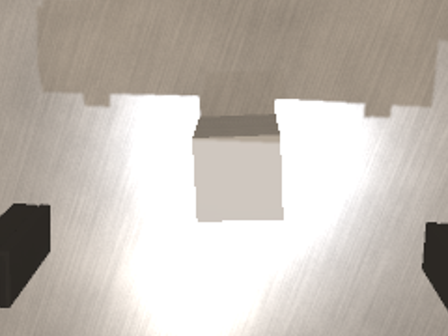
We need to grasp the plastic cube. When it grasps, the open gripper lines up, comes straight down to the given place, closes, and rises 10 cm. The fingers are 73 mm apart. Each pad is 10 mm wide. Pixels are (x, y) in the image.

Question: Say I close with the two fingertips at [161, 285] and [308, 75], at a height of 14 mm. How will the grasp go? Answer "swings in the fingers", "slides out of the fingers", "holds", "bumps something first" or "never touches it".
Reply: holds
